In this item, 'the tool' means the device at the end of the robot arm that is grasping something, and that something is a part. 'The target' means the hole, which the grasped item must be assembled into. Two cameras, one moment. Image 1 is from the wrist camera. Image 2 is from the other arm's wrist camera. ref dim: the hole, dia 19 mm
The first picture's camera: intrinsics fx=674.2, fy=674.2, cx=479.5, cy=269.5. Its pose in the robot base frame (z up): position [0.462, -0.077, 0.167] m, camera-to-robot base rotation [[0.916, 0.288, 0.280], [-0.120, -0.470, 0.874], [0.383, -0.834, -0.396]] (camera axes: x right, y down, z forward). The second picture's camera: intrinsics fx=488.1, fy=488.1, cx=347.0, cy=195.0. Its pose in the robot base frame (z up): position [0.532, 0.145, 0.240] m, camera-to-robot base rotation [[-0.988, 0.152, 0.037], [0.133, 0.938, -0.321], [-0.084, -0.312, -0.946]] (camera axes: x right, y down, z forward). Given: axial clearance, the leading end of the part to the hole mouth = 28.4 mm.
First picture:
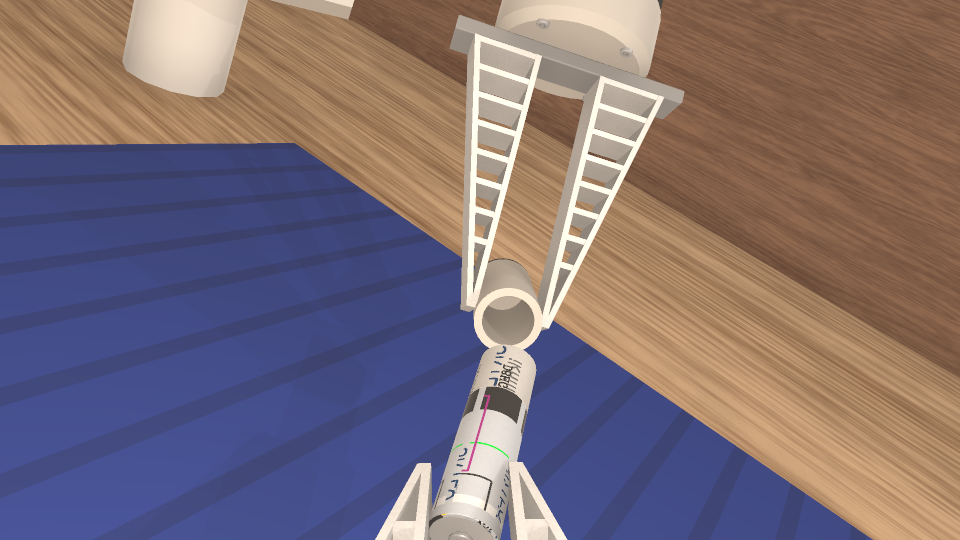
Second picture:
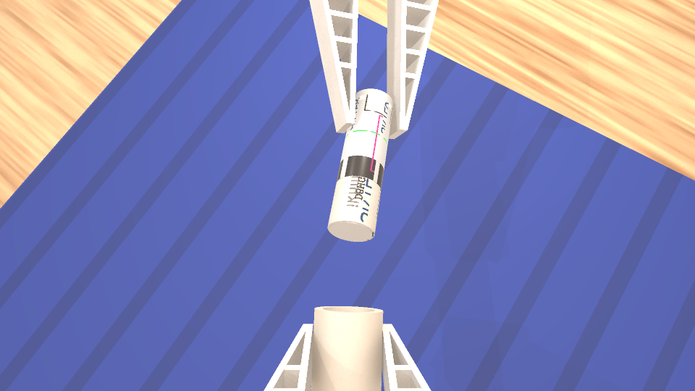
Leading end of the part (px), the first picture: (508, 366)

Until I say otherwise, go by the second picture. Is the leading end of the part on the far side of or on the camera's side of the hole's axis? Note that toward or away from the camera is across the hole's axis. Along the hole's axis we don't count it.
Far side

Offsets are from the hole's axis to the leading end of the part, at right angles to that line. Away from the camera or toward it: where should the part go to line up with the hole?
Toward it
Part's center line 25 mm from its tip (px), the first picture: (493, 421)
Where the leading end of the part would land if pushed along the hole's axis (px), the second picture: (348, 307)

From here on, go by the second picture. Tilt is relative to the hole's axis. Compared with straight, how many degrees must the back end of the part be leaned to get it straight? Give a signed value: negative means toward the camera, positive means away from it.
-22°

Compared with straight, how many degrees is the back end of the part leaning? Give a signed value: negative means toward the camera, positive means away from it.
+22°
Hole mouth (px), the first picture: (508, 321)
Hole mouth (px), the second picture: (348, 309)
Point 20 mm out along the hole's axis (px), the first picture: (511, 340)
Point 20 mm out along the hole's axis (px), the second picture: (350, 254)
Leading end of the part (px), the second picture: (350, 232)

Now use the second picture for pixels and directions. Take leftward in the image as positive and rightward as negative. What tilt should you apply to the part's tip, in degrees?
-7°

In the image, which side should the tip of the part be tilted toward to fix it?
Right
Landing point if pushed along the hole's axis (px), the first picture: (503, 335)
